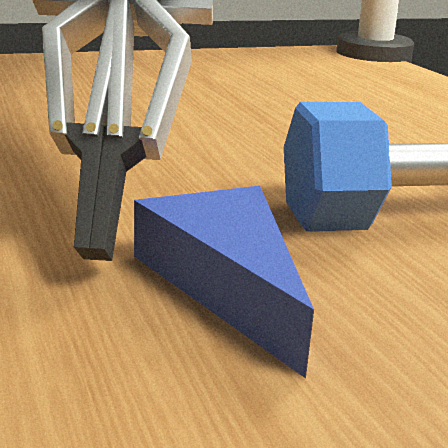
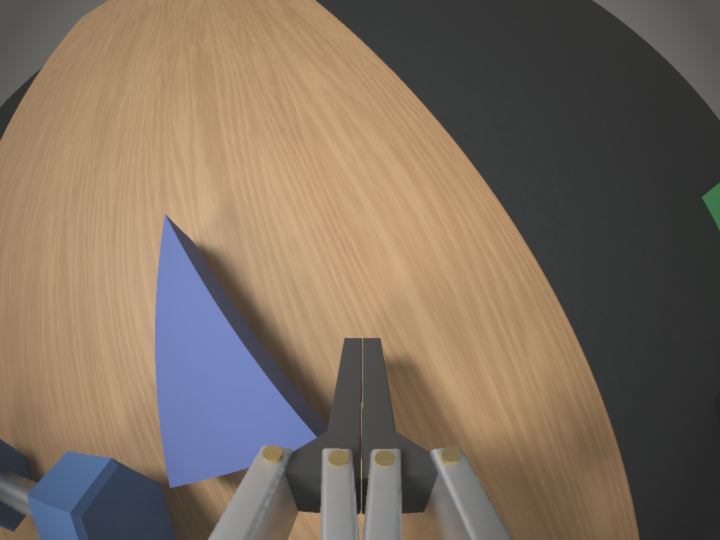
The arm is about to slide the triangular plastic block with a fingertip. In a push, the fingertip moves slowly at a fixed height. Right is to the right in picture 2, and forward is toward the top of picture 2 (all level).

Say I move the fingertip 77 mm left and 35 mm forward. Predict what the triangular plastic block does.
It slides, and turns counterclockwise by about 10° (seen from above).
